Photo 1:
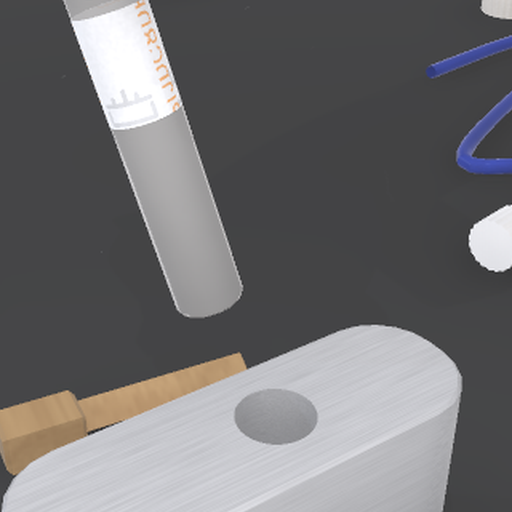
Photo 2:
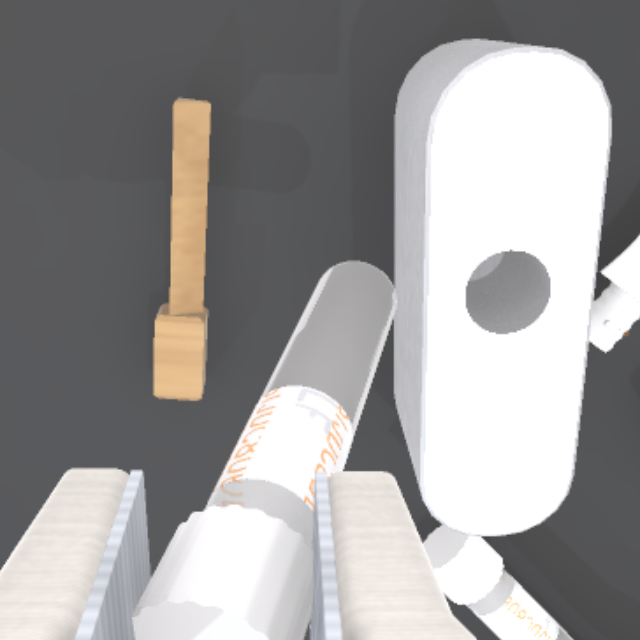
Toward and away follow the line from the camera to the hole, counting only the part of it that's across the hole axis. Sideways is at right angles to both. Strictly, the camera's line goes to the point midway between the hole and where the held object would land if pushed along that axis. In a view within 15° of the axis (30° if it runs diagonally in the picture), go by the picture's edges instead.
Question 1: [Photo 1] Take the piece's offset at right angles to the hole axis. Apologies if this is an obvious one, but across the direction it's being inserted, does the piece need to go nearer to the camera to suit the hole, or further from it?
nearer

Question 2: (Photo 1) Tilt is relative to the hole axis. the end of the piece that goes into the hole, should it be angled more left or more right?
left

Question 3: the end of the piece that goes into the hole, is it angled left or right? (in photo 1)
right

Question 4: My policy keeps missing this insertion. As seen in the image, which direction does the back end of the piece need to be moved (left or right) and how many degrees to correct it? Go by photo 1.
Right, 16 degrees

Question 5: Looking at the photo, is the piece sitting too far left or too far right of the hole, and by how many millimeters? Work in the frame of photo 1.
Too far left, 11.1 mm

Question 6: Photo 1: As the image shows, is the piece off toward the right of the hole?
No

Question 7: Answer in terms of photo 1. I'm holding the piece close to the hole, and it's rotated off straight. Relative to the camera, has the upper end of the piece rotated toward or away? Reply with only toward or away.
away

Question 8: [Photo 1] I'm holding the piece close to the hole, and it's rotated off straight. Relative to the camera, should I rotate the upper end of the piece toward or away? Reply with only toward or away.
toward
